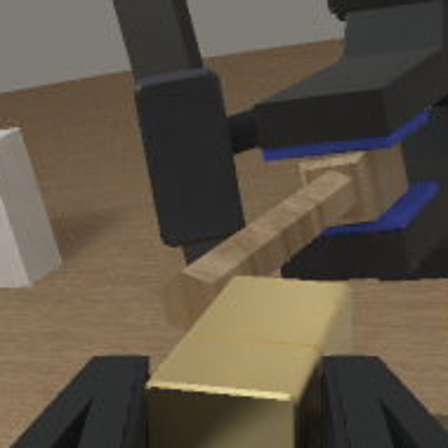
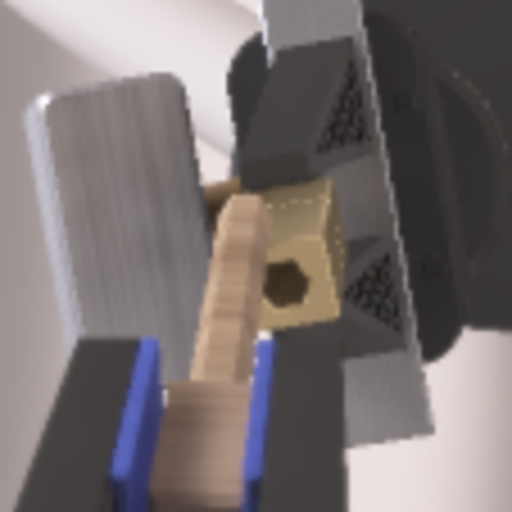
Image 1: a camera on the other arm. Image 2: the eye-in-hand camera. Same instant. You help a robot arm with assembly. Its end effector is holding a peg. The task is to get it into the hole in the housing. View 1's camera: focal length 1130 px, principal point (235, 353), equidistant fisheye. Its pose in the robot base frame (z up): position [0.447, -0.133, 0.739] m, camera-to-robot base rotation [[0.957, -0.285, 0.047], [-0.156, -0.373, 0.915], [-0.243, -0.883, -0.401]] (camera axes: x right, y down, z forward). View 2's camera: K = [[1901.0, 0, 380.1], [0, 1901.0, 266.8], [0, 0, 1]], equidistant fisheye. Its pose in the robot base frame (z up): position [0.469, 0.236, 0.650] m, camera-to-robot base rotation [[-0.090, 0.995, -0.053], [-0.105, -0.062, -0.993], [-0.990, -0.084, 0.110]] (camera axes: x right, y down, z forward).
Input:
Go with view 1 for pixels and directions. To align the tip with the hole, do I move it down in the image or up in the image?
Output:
Down
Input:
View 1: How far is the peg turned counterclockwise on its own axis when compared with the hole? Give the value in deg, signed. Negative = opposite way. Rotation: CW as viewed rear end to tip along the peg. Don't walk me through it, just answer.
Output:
-14
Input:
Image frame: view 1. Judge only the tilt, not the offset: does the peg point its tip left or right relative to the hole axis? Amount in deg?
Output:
Left, 7°
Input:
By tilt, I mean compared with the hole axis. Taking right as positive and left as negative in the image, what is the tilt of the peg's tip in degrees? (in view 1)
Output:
-7°
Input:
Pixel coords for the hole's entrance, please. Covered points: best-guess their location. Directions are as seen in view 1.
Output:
(290, 341)
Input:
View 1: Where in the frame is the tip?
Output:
(188, 304)
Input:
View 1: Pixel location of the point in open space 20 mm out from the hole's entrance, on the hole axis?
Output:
(323, 283)
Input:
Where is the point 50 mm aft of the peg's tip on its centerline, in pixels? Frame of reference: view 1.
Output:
(326, 200)
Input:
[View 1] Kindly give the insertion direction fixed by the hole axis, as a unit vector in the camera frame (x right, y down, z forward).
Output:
[-0.24, 0.36, -0.90]
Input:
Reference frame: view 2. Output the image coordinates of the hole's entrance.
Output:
(283, 285)
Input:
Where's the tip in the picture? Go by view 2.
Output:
(246, 215)
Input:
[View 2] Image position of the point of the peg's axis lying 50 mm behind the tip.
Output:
(218, 396)
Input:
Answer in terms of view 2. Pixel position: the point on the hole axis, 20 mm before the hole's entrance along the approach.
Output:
(272, 336)
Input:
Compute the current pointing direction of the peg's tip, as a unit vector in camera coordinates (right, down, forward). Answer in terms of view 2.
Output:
[0.00, -0.44, 0.90]
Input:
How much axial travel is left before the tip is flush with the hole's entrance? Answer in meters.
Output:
0.0006 m
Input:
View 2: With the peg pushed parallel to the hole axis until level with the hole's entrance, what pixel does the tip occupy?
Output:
(246, 214)
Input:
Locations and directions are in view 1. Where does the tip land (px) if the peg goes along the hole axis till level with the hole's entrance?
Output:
(187, 305)
